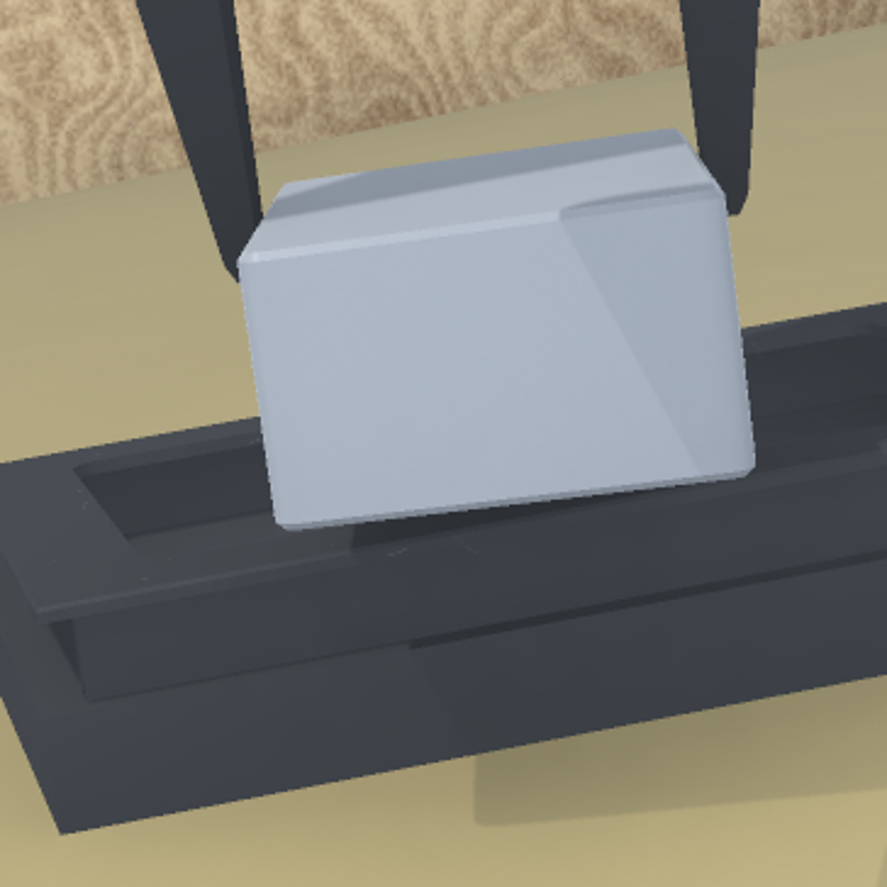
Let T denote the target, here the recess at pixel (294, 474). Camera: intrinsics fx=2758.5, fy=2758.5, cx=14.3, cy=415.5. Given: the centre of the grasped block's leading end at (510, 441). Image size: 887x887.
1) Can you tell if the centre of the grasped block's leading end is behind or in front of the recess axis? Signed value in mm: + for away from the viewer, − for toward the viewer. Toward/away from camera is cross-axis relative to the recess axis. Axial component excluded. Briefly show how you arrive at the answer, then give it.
Lower end at (510, 441), recess at (294, 474)
Gap along the axis ≈ 8.5 mm
Pushed straight in, it lands at (522, 532)
Its miss has a component of 87.1 px toward the viewer
Scale that way ≈ 2.28 px/mm
Offset = 87.1 / 2.28 = 38.2 mm
=> -38.2

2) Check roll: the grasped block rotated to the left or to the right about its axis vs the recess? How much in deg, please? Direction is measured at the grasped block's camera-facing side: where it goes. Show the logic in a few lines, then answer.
Across its lower end, its midline runs from (302, 466) to (723, 415)
Matched to the recess, that would run from (307, 478) to (710, 404)
So it's rolled about 16° to the left
=> left, 16 deg

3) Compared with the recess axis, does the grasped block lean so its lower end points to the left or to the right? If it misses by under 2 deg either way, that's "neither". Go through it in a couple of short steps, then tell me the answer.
Lower end at (510, 441)
20 mm back along its center line: (481, 223)
If it were straight, that would be at (481, 223)
The difference has a component of 0.4 px to the right
At about 11.39 px/mm, that's 0.4 / 11.39 = 0.0 mm
Its top leans asin(0.0 / 20) = 0° that way
=> neither

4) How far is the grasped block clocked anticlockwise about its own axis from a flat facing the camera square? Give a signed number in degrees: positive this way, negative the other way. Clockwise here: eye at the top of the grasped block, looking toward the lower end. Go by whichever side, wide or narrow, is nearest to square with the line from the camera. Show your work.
Across its lower end, its midline runs from (302, 466) to (723, 415)
Square to the camera, that would run from (302, 467) to (723, 414)
So it's rolled about 1° clockwise
=> -1
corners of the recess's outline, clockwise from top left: (69, 465), (418, 401), (561, 485), (144, 562)
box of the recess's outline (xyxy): [69, 401, 561, 562]
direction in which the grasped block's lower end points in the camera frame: [0.16, 0.97, 0.17]
